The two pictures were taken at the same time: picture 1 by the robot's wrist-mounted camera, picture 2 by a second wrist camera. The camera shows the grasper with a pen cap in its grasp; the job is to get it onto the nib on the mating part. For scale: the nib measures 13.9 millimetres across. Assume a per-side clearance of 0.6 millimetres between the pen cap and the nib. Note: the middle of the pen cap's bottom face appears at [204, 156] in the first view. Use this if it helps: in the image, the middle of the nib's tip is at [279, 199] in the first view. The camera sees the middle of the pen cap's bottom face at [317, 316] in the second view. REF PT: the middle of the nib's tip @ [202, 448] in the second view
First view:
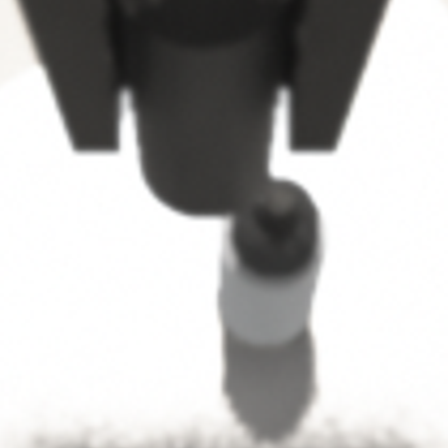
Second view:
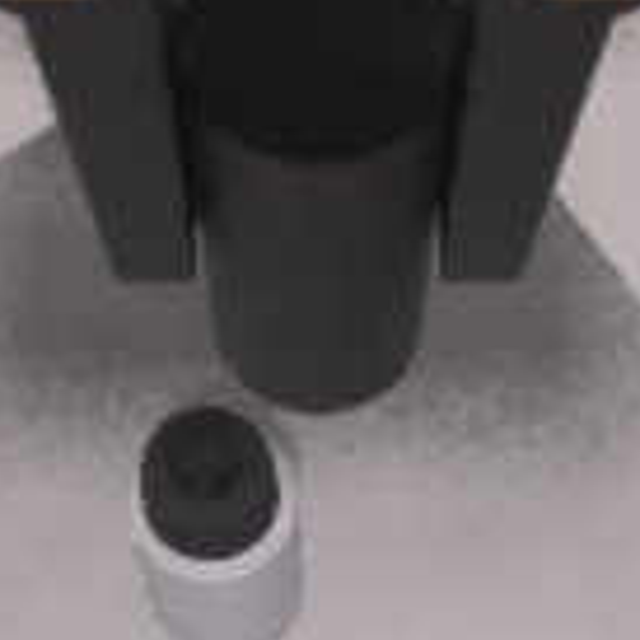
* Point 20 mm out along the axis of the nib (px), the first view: [288, 143]
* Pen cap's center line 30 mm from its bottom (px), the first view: [204, 46]
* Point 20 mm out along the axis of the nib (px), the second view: [189, 374]
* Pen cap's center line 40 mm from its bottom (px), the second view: [317, 88]
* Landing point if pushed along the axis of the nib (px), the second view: [319, 412]
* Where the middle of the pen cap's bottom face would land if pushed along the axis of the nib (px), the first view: [203, 223]
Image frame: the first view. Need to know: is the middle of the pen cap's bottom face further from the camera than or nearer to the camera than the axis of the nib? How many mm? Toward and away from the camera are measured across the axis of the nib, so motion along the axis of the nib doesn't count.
Nearer, 4.5 mm
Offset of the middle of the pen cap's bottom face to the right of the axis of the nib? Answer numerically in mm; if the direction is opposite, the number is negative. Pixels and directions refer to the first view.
-10.5
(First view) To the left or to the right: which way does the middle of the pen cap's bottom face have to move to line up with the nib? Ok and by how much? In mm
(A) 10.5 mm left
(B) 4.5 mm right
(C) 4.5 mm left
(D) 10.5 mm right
D
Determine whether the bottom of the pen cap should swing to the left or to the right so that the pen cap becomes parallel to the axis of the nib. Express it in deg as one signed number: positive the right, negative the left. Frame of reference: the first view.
0
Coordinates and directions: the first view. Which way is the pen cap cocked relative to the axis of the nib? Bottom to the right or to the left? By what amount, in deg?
0 degrees
